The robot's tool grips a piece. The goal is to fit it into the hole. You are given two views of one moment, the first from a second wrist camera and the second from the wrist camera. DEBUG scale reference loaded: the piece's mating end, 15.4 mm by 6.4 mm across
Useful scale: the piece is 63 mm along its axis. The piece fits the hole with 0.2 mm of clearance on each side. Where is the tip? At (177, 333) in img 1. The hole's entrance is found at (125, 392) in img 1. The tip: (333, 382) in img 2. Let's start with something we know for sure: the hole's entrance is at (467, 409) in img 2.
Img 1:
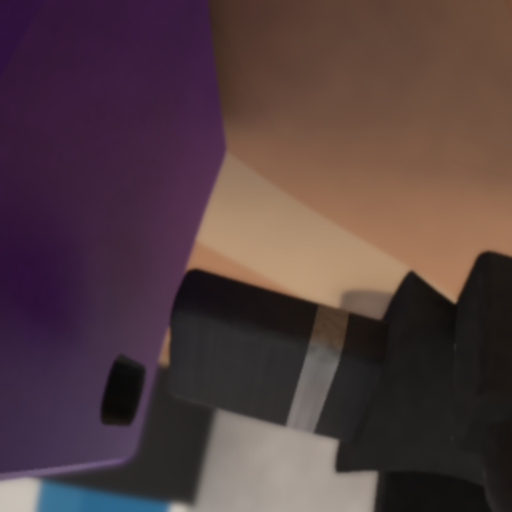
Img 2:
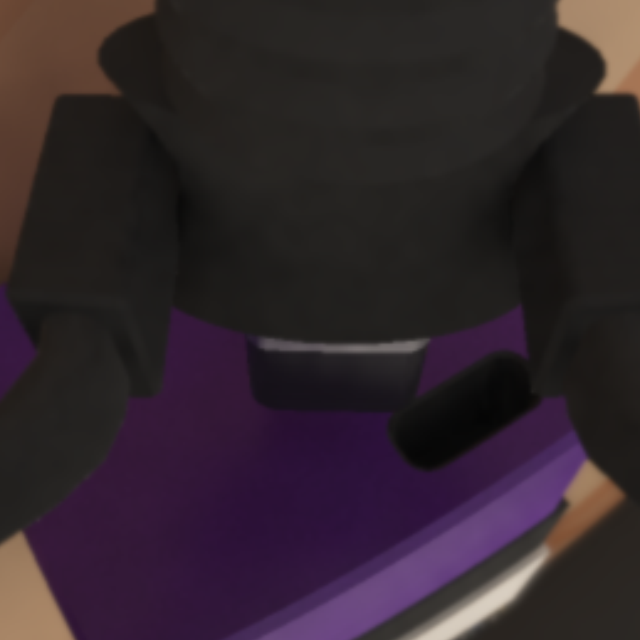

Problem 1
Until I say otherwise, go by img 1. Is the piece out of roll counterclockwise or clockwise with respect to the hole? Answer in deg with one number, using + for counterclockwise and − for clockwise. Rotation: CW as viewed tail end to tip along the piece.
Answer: -32
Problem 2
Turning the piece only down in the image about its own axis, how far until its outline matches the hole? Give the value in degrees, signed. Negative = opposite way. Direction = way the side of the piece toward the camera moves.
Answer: 32
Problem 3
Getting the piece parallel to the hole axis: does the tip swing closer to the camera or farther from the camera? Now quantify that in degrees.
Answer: Farther, 2°
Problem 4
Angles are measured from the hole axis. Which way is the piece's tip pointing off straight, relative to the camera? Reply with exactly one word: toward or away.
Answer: toward
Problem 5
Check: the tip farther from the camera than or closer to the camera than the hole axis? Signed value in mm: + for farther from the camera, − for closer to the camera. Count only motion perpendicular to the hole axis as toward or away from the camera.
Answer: -11
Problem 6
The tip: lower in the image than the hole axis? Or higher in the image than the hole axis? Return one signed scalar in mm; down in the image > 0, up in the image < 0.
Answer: -8
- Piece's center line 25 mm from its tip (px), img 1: (420, 398)
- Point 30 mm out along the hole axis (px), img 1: (375, 460)
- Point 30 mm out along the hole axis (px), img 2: (511, 251)
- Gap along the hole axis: 7 mm
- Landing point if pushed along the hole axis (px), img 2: (333, 409)
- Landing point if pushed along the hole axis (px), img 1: (117, 315)
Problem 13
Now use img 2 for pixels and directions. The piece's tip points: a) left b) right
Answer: a
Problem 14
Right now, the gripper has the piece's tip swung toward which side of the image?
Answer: Left
